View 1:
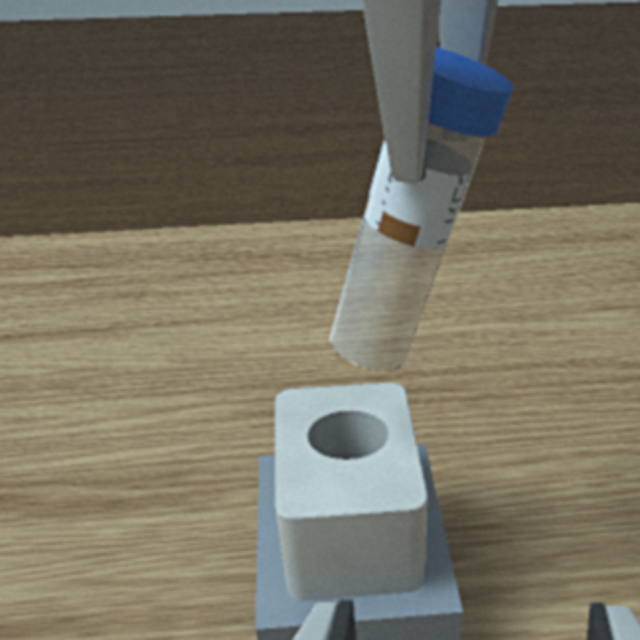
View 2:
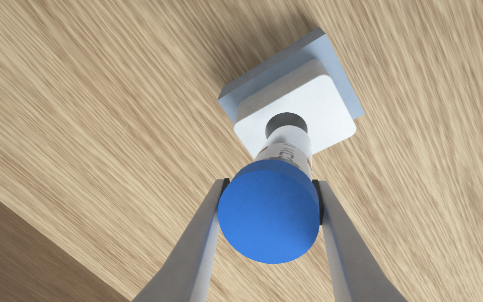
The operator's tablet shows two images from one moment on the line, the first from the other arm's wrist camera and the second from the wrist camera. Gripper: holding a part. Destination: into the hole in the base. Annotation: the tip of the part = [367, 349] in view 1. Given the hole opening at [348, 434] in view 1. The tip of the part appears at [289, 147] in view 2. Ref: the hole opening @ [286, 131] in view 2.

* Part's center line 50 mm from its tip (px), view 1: [412, 209]
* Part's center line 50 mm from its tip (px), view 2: [280, 175]
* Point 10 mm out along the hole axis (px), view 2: [286, 138]
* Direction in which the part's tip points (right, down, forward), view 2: [0.22, -0.26, 0.94]
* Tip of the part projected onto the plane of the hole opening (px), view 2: [286, 120]
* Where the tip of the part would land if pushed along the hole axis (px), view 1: [370, 440]
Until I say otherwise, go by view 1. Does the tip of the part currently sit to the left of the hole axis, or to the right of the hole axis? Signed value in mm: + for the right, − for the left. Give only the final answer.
8.2
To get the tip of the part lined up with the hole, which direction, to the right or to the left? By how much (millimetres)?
Left, 8.2 mm
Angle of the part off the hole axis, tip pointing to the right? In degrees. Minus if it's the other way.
-17
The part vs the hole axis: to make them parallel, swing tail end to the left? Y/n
Yes
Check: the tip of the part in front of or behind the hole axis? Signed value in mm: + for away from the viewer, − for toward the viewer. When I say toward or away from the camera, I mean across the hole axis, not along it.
-4.1
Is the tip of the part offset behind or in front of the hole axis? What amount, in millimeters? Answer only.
In front, 4.1 mm
